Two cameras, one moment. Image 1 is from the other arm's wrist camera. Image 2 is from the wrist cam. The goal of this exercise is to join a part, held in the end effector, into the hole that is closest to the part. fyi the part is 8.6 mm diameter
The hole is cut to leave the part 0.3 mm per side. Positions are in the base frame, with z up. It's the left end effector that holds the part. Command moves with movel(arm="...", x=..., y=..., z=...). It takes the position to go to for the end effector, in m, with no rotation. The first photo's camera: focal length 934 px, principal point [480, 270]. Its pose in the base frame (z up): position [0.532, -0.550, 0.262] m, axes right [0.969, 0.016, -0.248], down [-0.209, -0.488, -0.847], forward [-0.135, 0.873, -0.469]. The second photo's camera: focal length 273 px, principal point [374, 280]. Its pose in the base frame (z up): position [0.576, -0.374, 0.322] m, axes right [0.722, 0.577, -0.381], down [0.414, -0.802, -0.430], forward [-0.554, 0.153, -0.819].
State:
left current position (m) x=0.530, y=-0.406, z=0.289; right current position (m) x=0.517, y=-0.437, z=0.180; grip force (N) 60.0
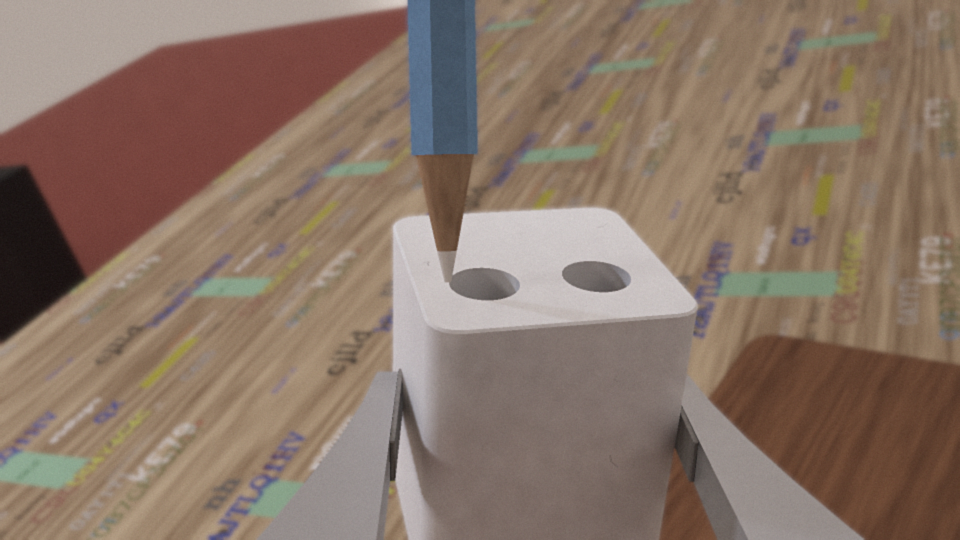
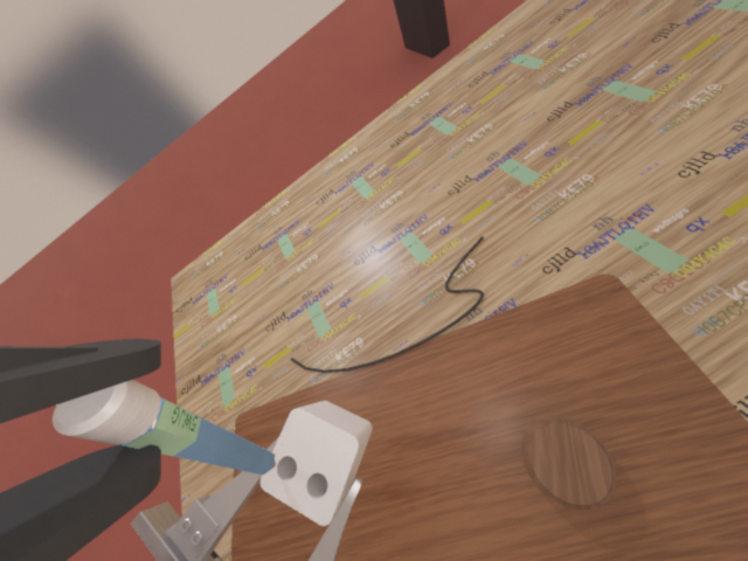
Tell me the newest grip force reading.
60.0 N
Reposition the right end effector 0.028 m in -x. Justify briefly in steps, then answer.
Now at x=0.517, y=-0.437, z=0.180
Move by x=-0.028, y=0.000, z=0.000
x: 0.517 - 0.028 = 0.489
y: -0.437 + 0.000 = -0.437
z: 0.180 + 0.000 = 0.180
Answer: movel(arm="right", x=0.489, y=-0.437, z=0.180)
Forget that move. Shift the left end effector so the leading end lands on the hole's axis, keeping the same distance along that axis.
movel(arm="left", x=0.534, y=-0.404, z=0.288)
